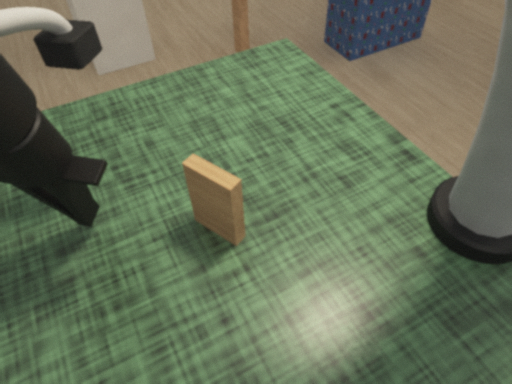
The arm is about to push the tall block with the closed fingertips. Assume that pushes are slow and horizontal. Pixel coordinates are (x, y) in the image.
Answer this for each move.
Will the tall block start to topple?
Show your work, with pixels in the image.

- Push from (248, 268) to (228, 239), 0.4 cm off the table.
Center of mass: (215, 201)
The push is 0.4 cm up, and the edge of the base is 0.9 cm past the center of mass.
Tipping takes table friction over about 2.2, and most tables have less.
Answer: No
